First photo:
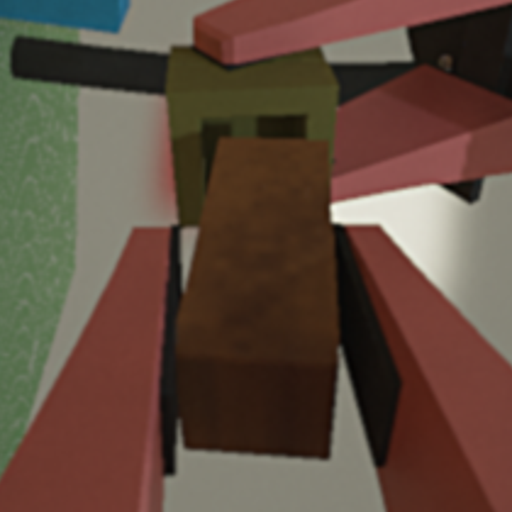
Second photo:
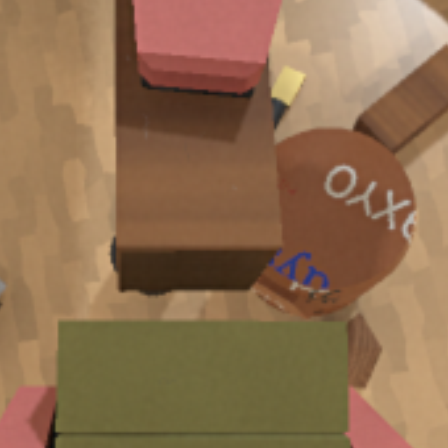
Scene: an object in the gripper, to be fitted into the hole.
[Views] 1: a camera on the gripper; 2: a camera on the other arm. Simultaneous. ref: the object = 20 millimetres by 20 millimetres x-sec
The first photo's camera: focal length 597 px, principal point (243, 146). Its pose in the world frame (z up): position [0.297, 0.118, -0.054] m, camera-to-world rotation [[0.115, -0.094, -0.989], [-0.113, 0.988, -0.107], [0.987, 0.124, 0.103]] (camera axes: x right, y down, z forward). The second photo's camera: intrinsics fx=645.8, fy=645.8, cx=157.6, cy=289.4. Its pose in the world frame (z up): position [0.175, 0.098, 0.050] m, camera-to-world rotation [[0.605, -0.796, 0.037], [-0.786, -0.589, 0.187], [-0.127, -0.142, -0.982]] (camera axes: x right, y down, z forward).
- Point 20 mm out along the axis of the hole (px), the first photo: (262, 224)

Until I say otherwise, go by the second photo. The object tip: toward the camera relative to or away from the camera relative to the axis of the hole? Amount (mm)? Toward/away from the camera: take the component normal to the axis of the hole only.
3 mm toward

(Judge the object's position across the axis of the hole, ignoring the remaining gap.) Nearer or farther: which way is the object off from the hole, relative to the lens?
Nearer
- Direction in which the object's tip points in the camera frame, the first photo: [0.09, -0.54, 0.83]

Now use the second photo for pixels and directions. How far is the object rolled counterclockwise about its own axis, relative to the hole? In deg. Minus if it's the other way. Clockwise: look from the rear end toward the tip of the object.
1
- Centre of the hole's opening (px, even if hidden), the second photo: (189, 326)

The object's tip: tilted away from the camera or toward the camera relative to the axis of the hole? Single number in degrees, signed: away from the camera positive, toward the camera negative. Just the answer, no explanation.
-9

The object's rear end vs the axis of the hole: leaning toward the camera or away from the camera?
Away
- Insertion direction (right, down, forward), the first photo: [-0.07, -0.52, 0.85]
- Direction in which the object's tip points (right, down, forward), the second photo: [0.02, 0.97, -0.25]

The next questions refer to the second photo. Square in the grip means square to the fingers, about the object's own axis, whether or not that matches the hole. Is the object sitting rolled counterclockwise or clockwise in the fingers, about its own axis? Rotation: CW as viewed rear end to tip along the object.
Counterclockwise
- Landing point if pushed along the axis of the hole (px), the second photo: (191, 325)
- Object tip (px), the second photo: (191, 273)
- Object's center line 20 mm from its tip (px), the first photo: (267, 252)
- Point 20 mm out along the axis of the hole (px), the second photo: (189, 184)
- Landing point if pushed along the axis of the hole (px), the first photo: (269, 161)
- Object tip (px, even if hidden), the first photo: (273, 181)
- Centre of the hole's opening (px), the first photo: (253, 161)

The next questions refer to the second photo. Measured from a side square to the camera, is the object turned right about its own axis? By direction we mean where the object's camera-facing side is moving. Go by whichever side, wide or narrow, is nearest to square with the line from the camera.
Yes
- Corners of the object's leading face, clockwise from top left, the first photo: (222, 138), (326, 140), (321, 221), (226, 217)

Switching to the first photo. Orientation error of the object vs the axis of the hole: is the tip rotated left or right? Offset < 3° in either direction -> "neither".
Right
